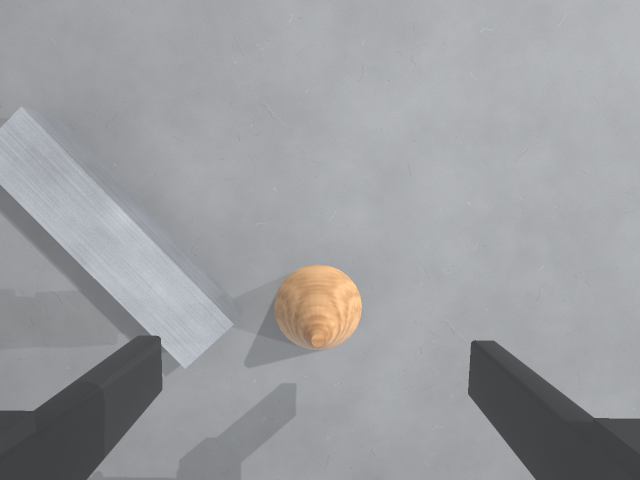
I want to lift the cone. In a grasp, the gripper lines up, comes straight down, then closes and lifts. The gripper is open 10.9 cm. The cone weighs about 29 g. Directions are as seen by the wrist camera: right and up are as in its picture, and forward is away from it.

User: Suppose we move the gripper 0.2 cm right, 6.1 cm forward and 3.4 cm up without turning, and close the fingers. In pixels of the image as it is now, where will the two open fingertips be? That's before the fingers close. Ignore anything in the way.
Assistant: (218, 257) and (422, 260)

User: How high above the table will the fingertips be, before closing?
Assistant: 3.2 cm

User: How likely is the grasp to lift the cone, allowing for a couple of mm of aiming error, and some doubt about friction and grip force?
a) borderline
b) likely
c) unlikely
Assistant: c
